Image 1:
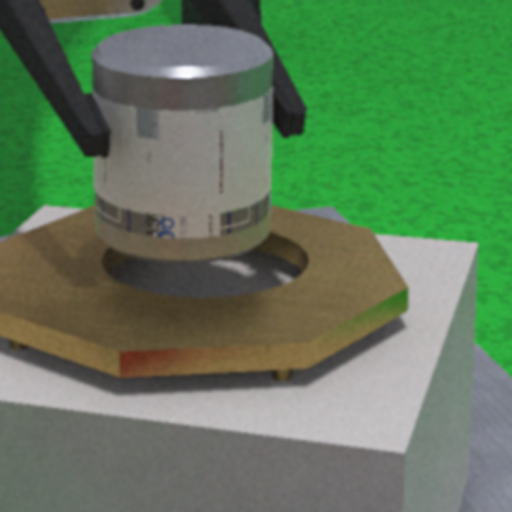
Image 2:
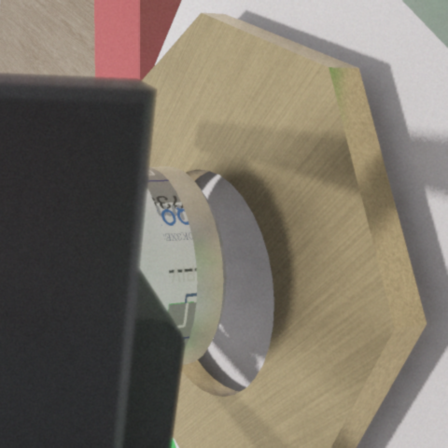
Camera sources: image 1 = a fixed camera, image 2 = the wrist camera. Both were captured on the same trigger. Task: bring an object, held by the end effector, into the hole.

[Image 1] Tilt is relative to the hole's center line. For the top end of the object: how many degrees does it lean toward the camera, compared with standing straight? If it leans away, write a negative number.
+2°
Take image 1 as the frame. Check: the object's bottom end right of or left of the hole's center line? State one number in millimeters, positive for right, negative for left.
-6.0
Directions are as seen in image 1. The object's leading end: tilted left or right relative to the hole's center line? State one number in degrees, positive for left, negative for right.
1
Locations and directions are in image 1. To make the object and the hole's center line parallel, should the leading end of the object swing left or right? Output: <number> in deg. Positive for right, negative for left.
1
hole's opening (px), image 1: (204, 258)
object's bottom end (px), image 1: (182, 233)
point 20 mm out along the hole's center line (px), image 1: (204, 190)
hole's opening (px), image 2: (199, 281)
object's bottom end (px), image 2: (176, 264)
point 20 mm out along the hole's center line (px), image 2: (129, 288)
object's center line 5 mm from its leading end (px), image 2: (158, 265)
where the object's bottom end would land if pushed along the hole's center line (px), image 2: (204, 261)
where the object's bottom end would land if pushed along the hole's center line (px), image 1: (183, 259)
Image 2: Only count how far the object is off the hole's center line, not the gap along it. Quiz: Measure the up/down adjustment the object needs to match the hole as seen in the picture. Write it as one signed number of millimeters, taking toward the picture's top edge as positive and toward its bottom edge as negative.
-5.0 mm
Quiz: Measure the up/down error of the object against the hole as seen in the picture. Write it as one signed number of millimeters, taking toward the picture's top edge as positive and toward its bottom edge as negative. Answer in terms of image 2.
+5.0 mm
